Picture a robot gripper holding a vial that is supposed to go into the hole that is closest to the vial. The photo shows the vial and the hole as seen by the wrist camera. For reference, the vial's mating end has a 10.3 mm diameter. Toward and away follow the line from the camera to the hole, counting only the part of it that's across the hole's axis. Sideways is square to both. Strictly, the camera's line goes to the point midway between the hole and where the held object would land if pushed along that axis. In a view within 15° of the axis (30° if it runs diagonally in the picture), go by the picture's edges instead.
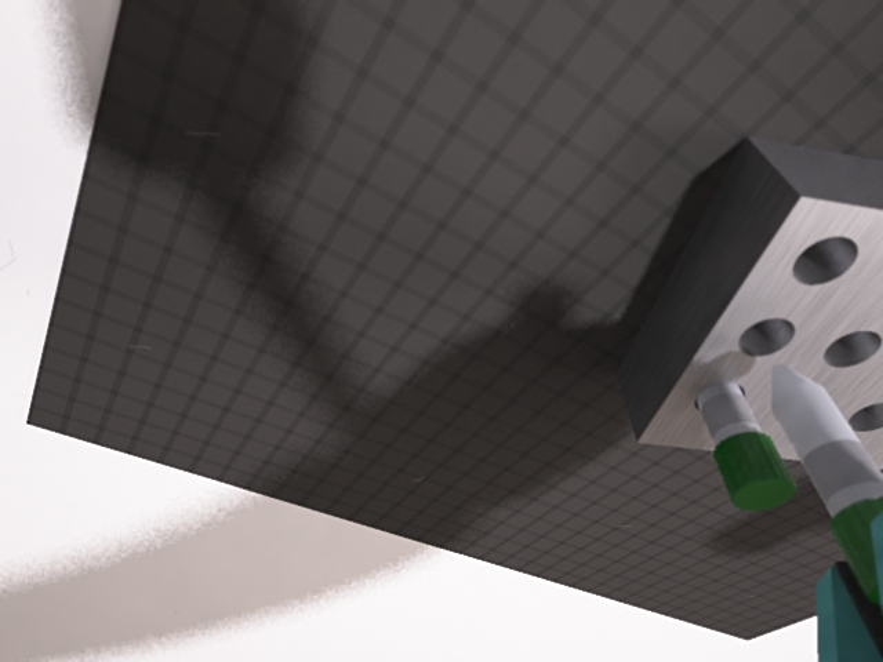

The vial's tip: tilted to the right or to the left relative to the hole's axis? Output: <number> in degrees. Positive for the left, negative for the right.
1
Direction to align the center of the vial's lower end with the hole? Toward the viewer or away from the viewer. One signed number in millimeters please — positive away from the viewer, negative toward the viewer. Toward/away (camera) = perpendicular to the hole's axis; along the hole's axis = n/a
-2.5
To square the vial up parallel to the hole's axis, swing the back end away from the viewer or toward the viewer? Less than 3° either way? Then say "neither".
neither
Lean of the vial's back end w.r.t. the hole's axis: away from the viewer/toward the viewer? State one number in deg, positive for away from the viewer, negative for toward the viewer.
-1
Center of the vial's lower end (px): [778, 367]
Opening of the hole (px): [766, 338]
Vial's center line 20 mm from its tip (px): [824, 443]
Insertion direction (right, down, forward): [0.00, -0.67, 0.74]
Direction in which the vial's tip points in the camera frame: [0.00, -0.65, 0.76]
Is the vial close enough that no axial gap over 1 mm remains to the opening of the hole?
No
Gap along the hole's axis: 6.6 mm
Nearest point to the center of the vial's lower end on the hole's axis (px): [779, 359]
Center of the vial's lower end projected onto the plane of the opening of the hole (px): [765, 346]
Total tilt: 1°
